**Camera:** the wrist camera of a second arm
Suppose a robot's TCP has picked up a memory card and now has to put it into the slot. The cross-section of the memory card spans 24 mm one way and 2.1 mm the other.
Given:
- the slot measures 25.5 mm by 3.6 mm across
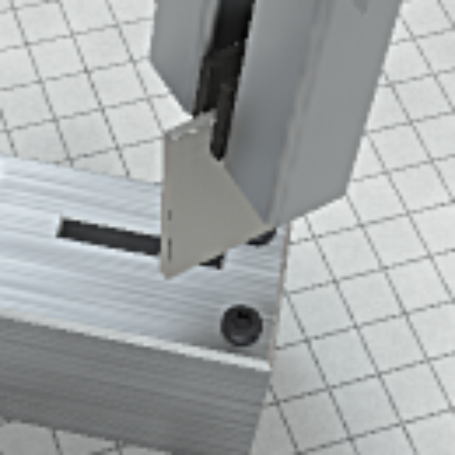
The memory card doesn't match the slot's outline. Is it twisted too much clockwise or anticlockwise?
anticlockwise
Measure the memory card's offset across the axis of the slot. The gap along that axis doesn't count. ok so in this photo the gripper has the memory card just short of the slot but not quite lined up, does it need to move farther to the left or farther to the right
farther to the left
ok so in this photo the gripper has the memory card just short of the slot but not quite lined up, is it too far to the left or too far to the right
too far to the right
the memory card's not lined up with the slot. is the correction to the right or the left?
to the left
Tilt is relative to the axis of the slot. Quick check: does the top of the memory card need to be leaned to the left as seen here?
No.
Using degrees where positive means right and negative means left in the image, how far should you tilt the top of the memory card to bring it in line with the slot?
5°
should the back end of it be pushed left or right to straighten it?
right
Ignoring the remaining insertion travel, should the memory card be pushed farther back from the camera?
Yes.
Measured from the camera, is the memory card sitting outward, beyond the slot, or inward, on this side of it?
Inward
